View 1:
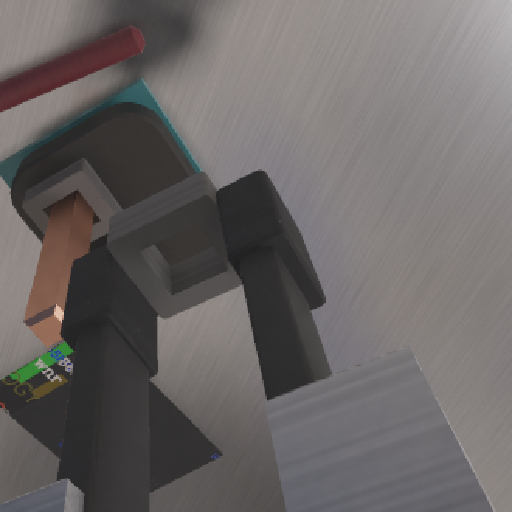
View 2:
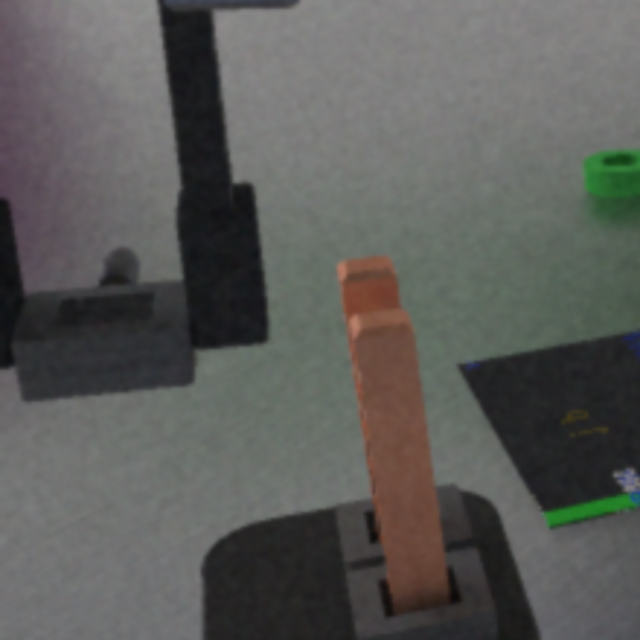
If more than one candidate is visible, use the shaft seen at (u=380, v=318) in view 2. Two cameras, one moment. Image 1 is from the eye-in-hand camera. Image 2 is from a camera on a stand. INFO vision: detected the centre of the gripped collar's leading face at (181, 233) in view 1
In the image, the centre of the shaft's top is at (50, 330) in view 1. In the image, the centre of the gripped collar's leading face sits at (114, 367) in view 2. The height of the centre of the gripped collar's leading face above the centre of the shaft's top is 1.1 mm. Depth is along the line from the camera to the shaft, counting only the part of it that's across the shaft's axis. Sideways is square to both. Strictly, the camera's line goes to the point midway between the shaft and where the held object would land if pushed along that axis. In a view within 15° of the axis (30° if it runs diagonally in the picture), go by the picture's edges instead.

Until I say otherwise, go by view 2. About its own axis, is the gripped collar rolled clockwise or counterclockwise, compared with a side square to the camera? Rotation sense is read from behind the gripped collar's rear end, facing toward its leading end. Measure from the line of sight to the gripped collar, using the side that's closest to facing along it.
Clockwise
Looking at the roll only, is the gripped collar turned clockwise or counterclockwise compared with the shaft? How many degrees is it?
Clockwise, 1°
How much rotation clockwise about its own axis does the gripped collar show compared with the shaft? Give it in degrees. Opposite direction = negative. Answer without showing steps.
+1
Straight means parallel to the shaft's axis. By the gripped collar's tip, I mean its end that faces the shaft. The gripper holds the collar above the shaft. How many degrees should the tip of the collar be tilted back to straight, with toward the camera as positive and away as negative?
-2°
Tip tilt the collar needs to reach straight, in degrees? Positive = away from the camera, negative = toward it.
+2°
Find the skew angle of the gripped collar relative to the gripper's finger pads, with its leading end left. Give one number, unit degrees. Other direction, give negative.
0
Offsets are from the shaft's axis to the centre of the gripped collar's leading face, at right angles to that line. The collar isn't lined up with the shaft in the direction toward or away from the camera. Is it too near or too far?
Too near
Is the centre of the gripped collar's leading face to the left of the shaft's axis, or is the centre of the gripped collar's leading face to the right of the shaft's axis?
Left
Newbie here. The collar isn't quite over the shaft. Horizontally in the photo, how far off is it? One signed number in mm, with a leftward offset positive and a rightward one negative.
+36.2 mm
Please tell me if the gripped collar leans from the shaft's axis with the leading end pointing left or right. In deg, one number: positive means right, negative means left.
-3
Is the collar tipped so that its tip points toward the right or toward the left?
Its tip points toward the left.
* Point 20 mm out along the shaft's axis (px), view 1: (36, 405)
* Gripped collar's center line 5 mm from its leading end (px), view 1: (183, 249)
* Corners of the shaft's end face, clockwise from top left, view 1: (30, 326), (54, 314), (71, 333), (47, 345)
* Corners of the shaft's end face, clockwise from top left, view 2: (357, 314), (399, 308), (403, 322), (360, 329)
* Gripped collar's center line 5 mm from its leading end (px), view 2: (109, 333)
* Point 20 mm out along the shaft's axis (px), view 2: (362, 191)
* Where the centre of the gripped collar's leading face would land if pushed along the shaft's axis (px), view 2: (115, 374)
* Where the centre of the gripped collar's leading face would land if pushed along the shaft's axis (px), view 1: (181, 230)
